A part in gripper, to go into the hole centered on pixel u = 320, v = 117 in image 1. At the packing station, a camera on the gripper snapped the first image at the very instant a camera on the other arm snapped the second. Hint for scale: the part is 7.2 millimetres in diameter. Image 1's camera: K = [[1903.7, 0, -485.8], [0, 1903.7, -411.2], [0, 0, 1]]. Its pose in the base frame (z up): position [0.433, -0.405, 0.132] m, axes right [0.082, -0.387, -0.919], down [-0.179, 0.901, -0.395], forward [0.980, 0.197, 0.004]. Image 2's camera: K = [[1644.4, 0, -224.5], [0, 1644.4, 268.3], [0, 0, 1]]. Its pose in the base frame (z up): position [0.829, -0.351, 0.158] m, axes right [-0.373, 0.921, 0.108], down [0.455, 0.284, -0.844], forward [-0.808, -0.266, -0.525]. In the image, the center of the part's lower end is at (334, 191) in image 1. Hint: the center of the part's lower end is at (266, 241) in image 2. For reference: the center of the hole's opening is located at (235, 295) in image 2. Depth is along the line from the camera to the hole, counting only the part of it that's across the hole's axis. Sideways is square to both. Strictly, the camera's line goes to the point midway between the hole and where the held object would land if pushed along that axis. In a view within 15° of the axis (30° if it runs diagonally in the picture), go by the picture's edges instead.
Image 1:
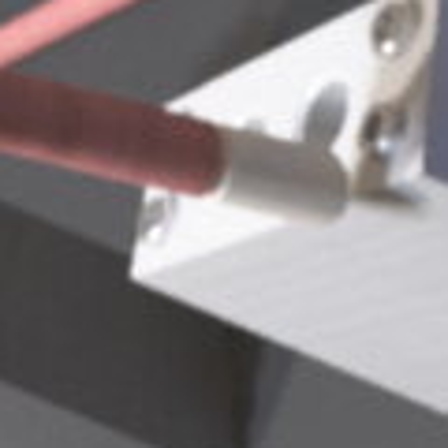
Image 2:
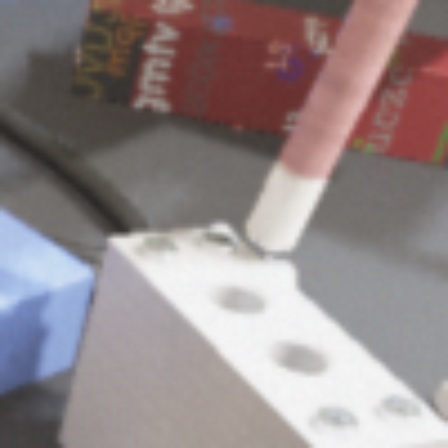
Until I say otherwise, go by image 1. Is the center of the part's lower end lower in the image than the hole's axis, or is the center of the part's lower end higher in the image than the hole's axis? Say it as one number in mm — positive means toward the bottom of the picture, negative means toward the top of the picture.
+6.0

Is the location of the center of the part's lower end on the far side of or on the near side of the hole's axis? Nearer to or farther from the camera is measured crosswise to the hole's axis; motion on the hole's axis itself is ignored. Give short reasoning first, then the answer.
Image 1: leading end at (334, 191), hole at (320, 117)
Image 2: leading end at (266, 241), hole at (235, 295)
Let g be the gap along the axis, d the offset away from image 1's camera, and s the offset downward in image 1
s ≈ 6.0 mm
In image 1 it looks -3.3 mm out along the axis: 0.9 g + 0.44 d - 0.01 s = -3.3
In image 2 it looks 9.1 mm out along the axis: 0.87 g - 0.47 d + 0.14 s = 9.1
Solving: g = 2.6 mm, d = -12.7 mm
=> near side

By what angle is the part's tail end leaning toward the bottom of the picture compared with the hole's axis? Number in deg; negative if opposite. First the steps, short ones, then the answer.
Leading end at (334, 191)
30 mm back along its center line: (24, 114)
If it were straight, that would be at (35, 63)
The difference has a component of 51.5 px toward the bottom of the picture
At about 10.96 px/mm, that's 51.5 / 10.96 = 4.7 mm
Its tail end leans asin(4.7 / 30) = 9° that way, so its leading end points toward the top of the picture
=> +9

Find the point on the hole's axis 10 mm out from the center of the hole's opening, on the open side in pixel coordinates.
(227, 77)

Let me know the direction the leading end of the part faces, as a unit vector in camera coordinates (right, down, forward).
[0.97, 0.25, 0.04]

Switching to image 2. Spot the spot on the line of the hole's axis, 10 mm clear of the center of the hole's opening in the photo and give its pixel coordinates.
(254, 236)

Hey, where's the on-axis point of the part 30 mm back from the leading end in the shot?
(355, 61)

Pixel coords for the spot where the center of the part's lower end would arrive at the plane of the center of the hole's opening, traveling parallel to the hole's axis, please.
(262, 255)

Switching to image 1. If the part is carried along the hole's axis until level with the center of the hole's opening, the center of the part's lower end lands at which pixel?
(360, 203)

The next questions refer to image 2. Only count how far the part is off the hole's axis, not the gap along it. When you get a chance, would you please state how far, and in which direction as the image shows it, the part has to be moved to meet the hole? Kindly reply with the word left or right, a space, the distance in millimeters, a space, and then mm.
left 1.9 mm

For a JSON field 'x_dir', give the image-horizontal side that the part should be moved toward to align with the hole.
left

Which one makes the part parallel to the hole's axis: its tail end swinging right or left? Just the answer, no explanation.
left
